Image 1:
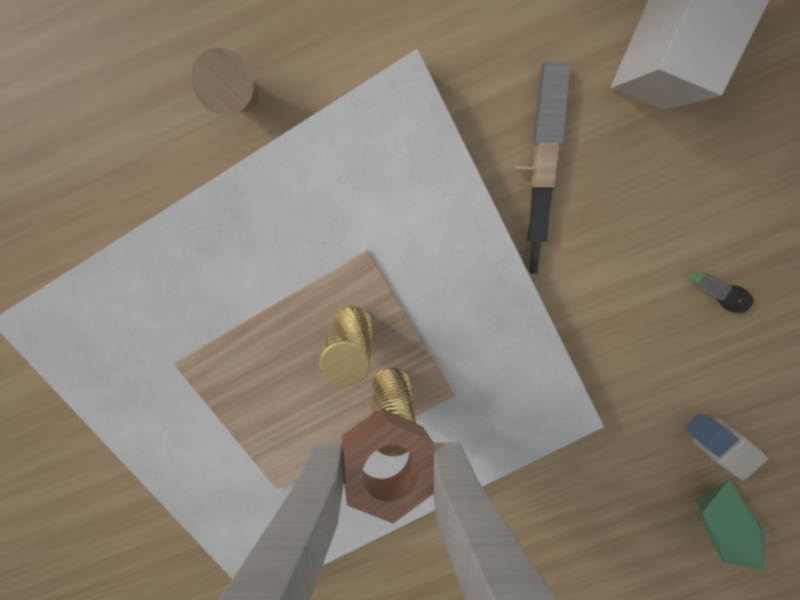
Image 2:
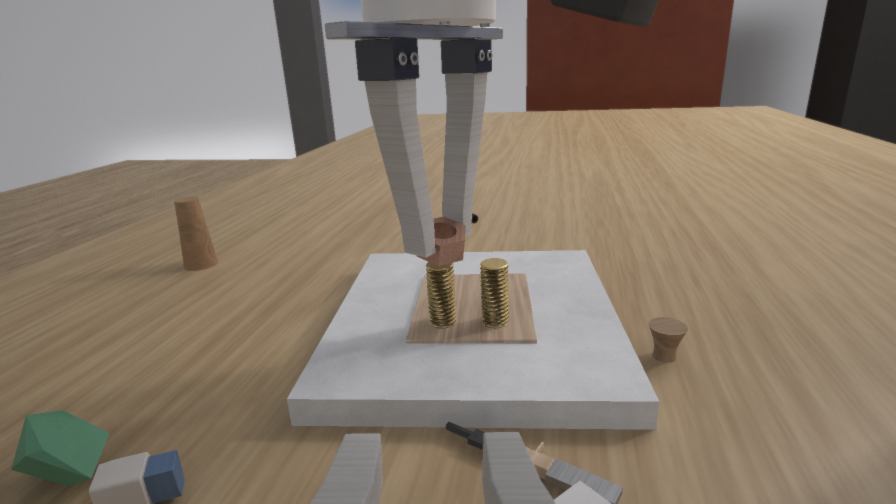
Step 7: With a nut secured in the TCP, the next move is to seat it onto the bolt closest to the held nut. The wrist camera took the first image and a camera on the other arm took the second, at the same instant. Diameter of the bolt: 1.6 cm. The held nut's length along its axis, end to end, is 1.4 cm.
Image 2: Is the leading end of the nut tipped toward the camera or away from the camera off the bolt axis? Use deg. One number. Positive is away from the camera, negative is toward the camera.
+15
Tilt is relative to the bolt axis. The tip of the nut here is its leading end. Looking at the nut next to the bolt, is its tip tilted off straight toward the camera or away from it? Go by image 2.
Its tip is tilted off away from the camera.
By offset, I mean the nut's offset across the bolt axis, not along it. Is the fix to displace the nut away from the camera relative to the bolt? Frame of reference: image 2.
No
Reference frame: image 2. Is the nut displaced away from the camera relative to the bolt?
Yes
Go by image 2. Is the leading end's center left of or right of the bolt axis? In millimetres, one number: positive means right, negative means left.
+1.0
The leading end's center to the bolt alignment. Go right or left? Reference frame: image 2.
left
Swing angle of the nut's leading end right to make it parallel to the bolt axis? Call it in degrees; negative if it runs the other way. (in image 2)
+5
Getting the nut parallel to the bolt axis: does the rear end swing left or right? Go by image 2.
left
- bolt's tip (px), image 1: (393, 437)
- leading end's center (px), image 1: (383, 453)
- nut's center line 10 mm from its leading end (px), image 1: (388, 467)
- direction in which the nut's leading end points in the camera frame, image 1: [-0.19, -0.06, 0.98]
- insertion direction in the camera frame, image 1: [-0.04, -0.29, 0.96]
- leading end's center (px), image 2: (440, 250)
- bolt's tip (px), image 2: (439, 263)
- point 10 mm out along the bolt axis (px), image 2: (438, 246)
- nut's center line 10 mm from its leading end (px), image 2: (441, 236)
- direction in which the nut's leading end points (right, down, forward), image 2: [-0.06, 0.81, 0.58]
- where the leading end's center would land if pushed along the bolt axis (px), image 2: (441, 261)
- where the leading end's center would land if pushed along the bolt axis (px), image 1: (383, 441)
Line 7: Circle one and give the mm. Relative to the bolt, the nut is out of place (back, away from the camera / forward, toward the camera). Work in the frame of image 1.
Back, away from the camera, 1.2 mm
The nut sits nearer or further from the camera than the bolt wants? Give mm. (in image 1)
Further, 1.2 mm.
